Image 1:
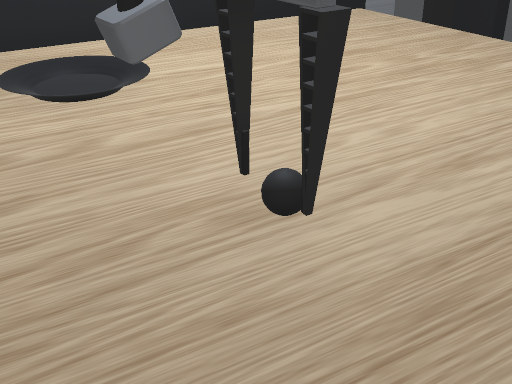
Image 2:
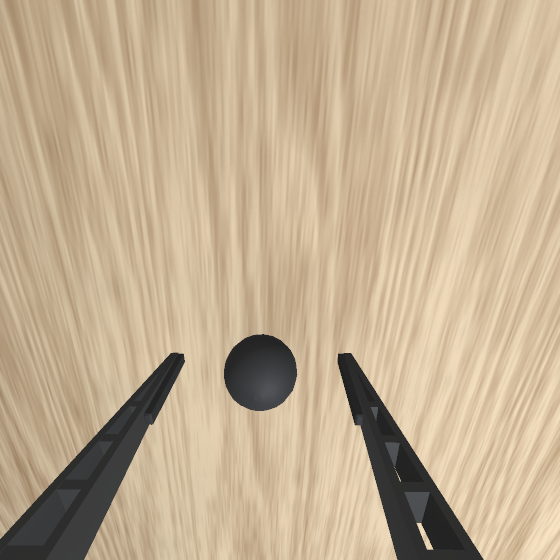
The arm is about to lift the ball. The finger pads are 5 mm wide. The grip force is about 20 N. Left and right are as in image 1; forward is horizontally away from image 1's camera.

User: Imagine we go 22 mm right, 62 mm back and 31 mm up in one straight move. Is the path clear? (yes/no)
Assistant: yes
